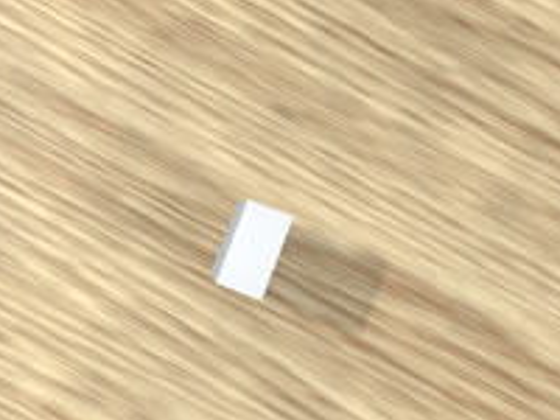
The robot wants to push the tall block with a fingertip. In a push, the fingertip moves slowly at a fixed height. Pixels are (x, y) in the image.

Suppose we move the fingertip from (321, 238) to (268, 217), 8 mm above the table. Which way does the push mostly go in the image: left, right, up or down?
left

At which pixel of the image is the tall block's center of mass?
(248, 246)

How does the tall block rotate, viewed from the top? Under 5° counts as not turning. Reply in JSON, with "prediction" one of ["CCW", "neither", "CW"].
{"prediction": "CCW"}
